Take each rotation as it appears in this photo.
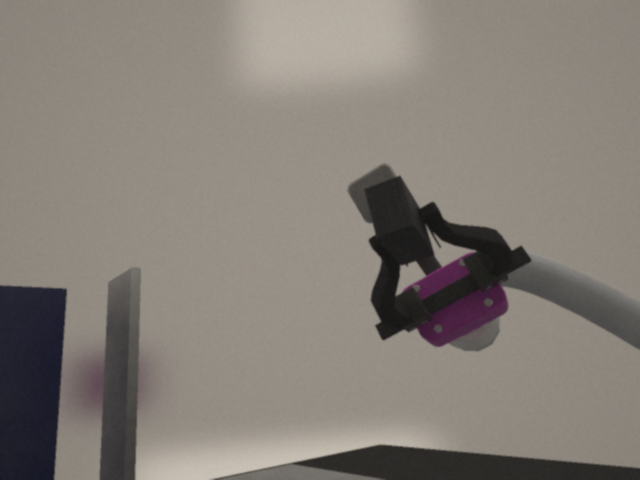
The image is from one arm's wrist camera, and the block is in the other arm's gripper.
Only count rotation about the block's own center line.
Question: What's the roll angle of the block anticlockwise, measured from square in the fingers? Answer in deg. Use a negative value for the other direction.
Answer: -12.9
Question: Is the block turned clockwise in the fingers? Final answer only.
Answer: yes
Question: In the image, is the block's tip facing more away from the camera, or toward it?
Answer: toward
